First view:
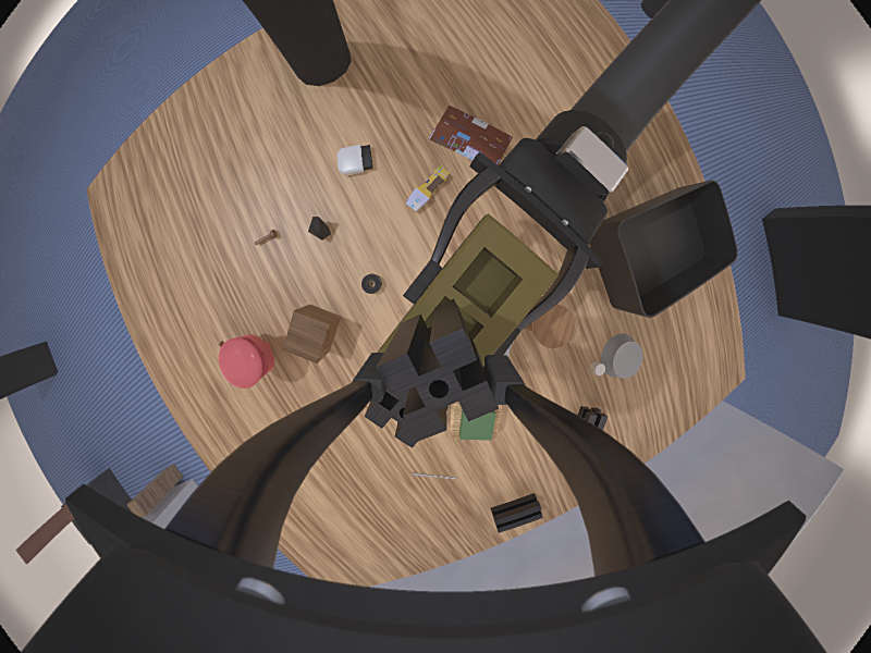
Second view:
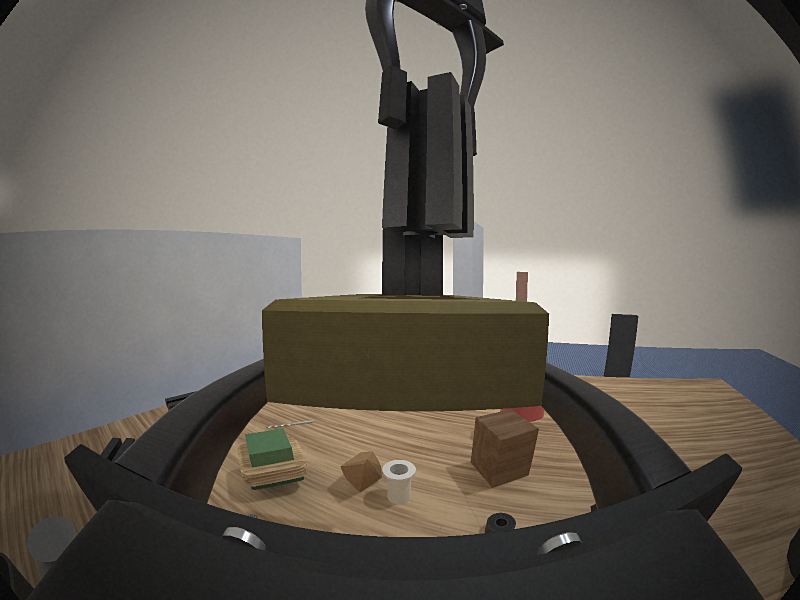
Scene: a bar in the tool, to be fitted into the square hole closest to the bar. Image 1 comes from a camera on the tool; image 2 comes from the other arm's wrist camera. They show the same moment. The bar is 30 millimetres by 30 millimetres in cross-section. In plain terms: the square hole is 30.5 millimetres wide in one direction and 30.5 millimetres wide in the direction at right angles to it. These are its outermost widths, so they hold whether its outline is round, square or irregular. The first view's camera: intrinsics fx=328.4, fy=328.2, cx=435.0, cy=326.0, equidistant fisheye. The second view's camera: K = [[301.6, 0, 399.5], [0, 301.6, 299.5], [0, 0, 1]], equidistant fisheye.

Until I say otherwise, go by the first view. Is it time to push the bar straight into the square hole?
No. Roll the bar 27° anticlockwise, as seen from its rear end. Move the bar 5.9 mm to the right and 3.9 mm toward the bottom of the picture. Then slide it straight in.
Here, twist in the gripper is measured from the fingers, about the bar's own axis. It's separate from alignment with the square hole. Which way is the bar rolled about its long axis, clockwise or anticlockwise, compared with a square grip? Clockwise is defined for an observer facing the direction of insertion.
anticlockwise
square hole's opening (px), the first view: [449, 330]
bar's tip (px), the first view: [439, 336]
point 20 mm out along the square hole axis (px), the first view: [450, 339]
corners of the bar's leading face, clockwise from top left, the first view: [401, 322], [454, 298], [477, 349], [426, 372]
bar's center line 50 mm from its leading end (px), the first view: [439, 368]
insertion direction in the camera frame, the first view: [0.01, -0.24, 0.97]
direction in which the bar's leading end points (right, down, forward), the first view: [0.02, -0.21, 0.98]
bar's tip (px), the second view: [430, 232]
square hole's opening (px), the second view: [413, 295]
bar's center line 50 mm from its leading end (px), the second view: [432, 129]
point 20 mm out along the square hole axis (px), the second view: [414, 248]
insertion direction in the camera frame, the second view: [-0.01, 1.00, 0.03]
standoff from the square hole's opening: 27.0 mm
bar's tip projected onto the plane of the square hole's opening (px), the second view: [430, 295]
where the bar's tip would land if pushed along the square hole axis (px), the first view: [439, 324]
